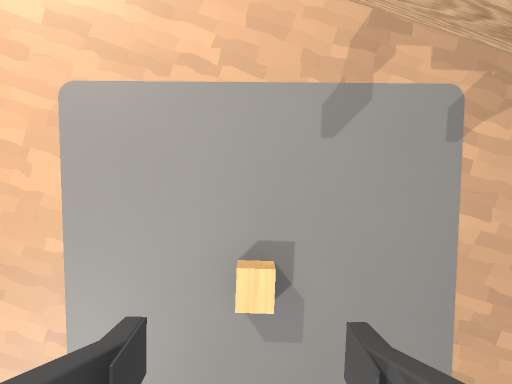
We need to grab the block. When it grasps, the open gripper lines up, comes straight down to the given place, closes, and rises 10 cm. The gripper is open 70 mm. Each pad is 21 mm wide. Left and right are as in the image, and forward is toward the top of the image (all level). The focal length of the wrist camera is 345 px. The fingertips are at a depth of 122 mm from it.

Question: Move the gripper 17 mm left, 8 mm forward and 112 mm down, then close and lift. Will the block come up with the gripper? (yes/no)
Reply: no

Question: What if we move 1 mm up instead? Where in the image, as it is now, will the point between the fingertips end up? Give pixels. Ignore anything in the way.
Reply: [246, 349]
